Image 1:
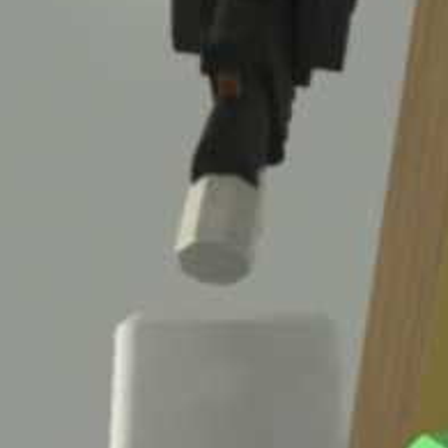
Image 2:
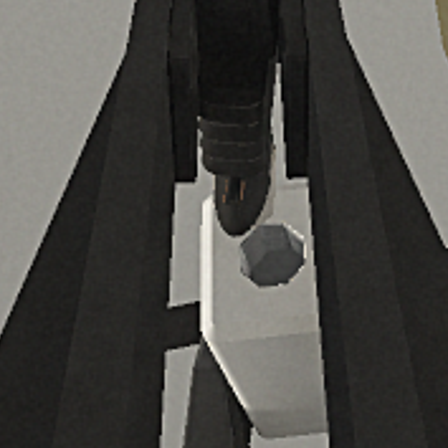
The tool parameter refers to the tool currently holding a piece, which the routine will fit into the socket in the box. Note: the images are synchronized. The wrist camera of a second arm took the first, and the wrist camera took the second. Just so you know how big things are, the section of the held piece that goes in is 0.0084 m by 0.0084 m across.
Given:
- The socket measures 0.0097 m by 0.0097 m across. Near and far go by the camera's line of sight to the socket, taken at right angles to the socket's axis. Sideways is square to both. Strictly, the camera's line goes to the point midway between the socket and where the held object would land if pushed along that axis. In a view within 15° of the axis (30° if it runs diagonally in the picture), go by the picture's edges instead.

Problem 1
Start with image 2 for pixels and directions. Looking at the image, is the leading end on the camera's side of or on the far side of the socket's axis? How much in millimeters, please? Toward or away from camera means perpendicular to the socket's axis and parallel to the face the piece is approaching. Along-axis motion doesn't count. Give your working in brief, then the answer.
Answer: Image 2: leading end at (245, 204), socket at (272, 254)
Image 1: leading end at (213, 263), socket at (228, 357)
Let g be the gap along the axis, d the offset away from image 2's camera, and s the offset to the right in image 2
s ≈ -1.0 mm
In image 2 it looks 7.9 mm out along the axis: 0.43 g + 0.9 d + 0.01 s = 7.9
In image 1 it looks 10.5 mm out along the axis: 0.89 g - 0.44 d - 0.14 s = 10.5
Solving: g = 12.9 mm, d = 2.6 mm
=> Far side, 2.6 mm
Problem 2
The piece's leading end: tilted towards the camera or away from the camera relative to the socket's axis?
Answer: Towards
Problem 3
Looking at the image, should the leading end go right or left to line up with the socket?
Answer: Right
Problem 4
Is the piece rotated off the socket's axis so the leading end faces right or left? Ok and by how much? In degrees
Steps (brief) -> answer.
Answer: Leading end at (245, 204)
30 mm back along its center line: (241, 73)
If it were straight, that would be at (203, 95)
The difference has a component of 43.1 px right
At about 8.08 px/mm, that's 43.1 / 8.08 = 5.3 mm
Its back end leans asin(5.3 / 30) = 10° that way, so its leading end points left
=> Left, 10°
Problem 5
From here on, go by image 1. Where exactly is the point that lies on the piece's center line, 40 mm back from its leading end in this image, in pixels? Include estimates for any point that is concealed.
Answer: (264, 17)
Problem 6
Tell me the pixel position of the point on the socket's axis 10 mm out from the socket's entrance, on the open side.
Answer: (228, 276)
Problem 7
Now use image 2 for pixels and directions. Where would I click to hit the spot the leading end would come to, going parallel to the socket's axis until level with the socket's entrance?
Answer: (260, 242)
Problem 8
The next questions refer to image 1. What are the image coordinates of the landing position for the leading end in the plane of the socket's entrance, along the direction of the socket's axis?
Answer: (211, 366)
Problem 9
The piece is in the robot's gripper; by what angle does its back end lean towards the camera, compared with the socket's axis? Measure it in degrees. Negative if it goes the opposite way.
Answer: -5
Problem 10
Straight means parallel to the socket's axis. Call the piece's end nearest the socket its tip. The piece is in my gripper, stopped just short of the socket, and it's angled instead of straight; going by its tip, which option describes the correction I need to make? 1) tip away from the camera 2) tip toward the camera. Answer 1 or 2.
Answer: 1
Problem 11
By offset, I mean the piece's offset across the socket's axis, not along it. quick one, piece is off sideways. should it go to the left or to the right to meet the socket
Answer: to the right
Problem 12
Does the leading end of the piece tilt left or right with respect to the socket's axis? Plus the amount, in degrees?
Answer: Left, 9°
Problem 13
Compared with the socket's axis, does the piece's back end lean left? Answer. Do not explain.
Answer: No
